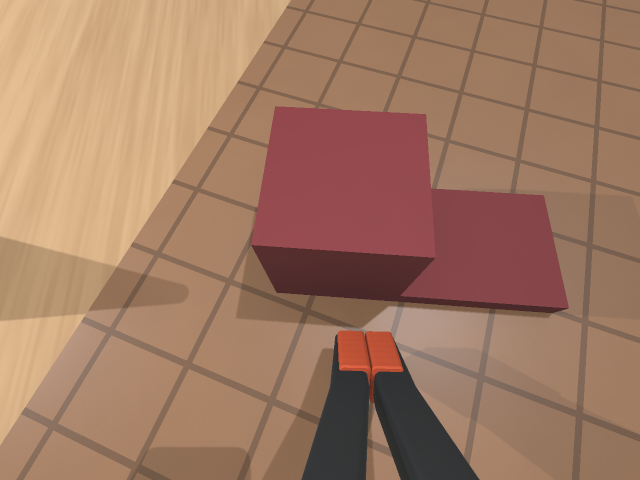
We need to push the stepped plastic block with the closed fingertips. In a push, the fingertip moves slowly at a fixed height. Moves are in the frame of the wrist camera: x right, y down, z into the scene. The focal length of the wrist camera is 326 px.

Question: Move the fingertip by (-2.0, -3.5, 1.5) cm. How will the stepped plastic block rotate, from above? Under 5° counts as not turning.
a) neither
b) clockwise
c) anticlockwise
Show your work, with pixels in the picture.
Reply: The push goes from (363, 346) to (308, 247).
In the picture, it goes mostly up.
The center of mass is at (369, 221). Projected to the push's height, it's at (367, 229).
The push's line passes left of the center of mass.
Pushing up, left of the center of mass, turns it clockwise.
Answer: b

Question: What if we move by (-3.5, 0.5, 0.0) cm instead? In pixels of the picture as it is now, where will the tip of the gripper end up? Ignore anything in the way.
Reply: (264, 360)

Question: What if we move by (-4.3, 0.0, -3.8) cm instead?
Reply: (206, 398)

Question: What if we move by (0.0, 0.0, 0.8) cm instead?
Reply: (360, 340)

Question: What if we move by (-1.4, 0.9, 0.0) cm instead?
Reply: (323, 371)
